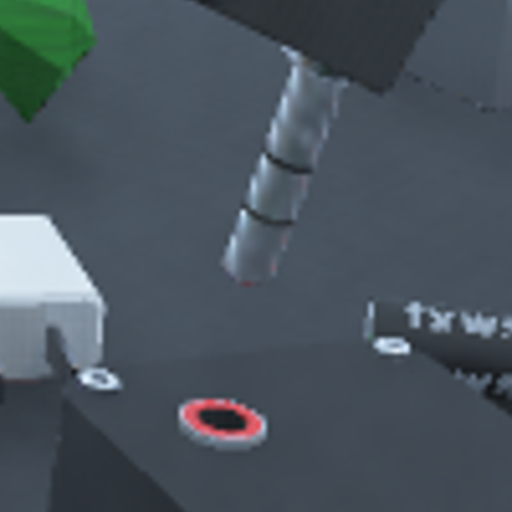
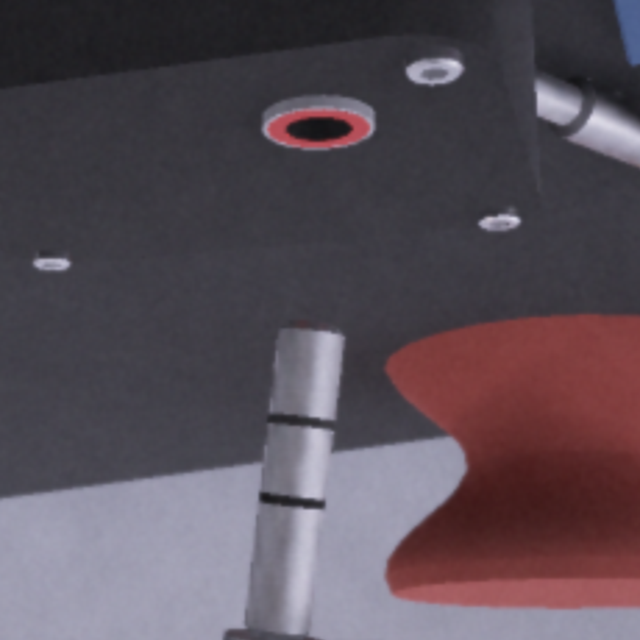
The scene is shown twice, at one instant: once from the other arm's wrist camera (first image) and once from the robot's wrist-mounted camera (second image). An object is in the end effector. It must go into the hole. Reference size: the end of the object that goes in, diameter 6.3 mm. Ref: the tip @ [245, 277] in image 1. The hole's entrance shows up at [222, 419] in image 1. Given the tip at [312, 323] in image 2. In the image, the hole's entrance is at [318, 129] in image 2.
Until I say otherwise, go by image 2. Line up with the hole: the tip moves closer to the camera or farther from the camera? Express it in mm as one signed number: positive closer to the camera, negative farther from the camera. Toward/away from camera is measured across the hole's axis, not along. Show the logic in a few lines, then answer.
Image 2: tip at [312, 323], hole at [318, 129]
Image 1: tip at [245, 277], hole at [222, 419]
Let g be the gap along the axis, d the offset away from image 2's camera, and s the offset to the right in image 2
s ≈ -0.9 mm
In image 2 it looks 18.4 mm out along the axis: 0.93 g + 0.36 d = 18.4
In image 1 it looks -0.5 mm across the axis (right is positive): 0.93 d - 0.38 s = -0.5
Solving: g = 20.1 mm, d = -0.9 mm
=> -0.9
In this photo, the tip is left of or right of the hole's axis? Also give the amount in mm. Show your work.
Tip at [312, 323], hole at [318, 129]
Gap along the axis ≈ 20.1 mm
Pushed straight in, it lands at [310, 125]
Its miss has a component of 8.7 px left
Scale that way ≈ 10.07 px/mm
Offset = 8.7 / 10.07 = 0.9 mm
=> Left, 0.9 mm
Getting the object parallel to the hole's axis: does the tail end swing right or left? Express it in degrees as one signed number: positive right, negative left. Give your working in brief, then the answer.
Tip at [312, 323]
20 mm back along its center line: [288, 532]
If it were straight, that would be at [315, 533]
The difference has a component of 27.5 px left
At about 10.65 px/mm, that's 27.5 / 10.65 = 2.6 mm
Its tail end leans asin(2.6 / 20) = 7° that way, so its tip points right
=> 7
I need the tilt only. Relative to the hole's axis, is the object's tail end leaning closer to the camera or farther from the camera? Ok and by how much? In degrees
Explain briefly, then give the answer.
If it were straight, the object would be seen about 77° from end-on
It's seen about 84° from end-on
Its tail end leans 84 - 77 = 7° farther from the camera, so its tip points closer to the camera
=> Farther, 7°
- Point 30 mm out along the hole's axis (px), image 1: [263, 199]
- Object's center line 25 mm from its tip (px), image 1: [311, 97]
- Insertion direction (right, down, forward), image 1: [-0.11, 0.91, 0.39]
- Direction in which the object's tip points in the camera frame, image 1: [-0.25, 0.84, 0.47]
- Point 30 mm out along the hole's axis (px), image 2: [323, 427]
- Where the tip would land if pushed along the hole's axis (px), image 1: [217, 422]
